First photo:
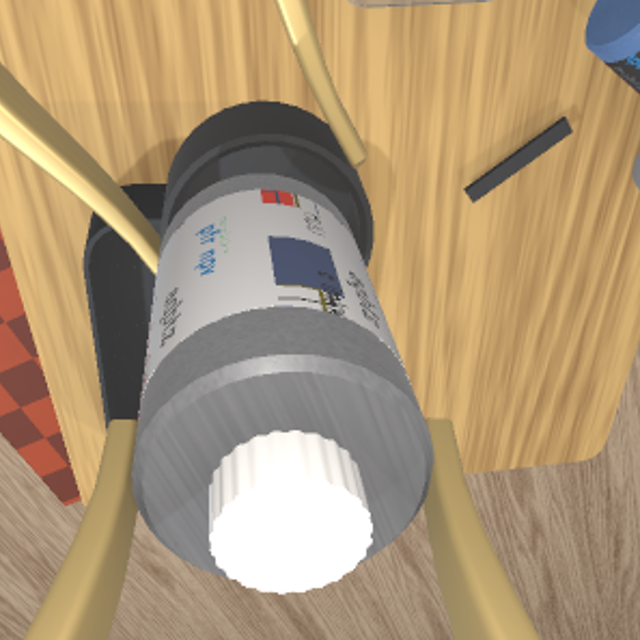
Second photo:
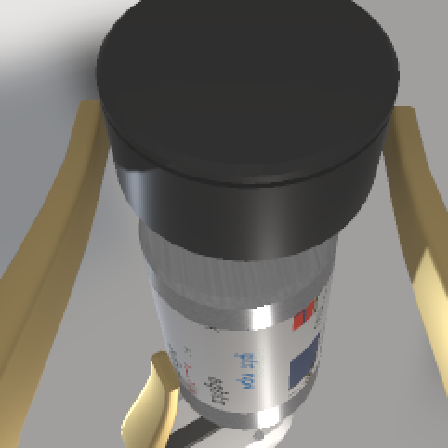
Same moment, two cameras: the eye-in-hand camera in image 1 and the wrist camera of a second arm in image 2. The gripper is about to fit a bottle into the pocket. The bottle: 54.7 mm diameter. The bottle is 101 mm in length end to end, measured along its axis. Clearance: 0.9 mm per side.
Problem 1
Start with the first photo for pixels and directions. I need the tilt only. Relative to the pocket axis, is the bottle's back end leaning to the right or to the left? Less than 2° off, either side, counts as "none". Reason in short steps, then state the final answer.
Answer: Leading end at [258, 271]
50 mm back along its center line: [270, 371]
If it were straight, that would be at [267, 379]
The difference has a component of 3.8 px to the right
At about 4.5 px/mm, that's 3.8 / 4.5 = 0.8 mm
Its back end leans asin(0.8 / 50) = 1° that way, so its leading end points to the left
Answer: none
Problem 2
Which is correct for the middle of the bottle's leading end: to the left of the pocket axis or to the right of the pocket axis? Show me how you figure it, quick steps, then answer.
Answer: Leading end at [258, 271], pocket at [267, 243]
Gap along the axis ≈ 22.4 mm
Pushed straight in, it lands at [255, 235]
Its miss has a component of 11.5 px to the left
Scale that way ≈ 3.33 px/mm
Offset = 11.5 / 3.33 = 3.5 mm
Answer: left
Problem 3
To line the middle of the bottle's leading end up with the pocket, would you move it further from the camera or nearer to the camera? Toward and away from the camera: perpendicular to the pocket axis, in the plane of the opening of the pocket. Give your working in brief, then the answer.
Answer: The first photo: leading end at [258, 271], pocket at [267, 243]
The second photo: leading end at [238, 212], pocket at [245, 147]
Let g be the gap along the axis, d the offset away from the first photo's camera, and s the offset to the right in the first photo
s ≈ -3.5 mm
In the first photo it looks 7.0 mm out along the axis: 0.44 g + 0.9 d + 0.02 s = 7.0
In the second photo it looks 17.8 mm out along the axis: 0.65 g - 0.68 d - 0.35 s = 17.8
Solving: g = 22.3 mm, d = -3.1 mm
Answer: further
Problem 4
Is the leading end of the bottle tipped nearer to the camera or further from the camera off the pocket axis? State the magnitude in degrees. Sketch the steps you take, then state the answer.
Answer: If it were straight, the bottle would be seen about 28° from end-on
It's seen about 26° from end-on
Its back end leans 28 - 26 = 2° nearer to the camera, so its leading end points further from the camera
Answer: further, 2°
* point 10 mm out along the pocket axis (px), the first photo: [269, 259]
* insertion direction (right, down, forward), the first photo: [-0.06, -0.65, 0.76]
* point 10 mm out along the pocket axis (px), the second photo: [245, 172]
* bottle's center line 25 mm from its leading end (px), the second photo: [240, 262]
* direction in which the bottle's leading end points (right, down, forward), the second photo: [-0.03, -0.70, -0.72]
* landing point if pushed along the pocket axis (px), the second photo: [238, 160]
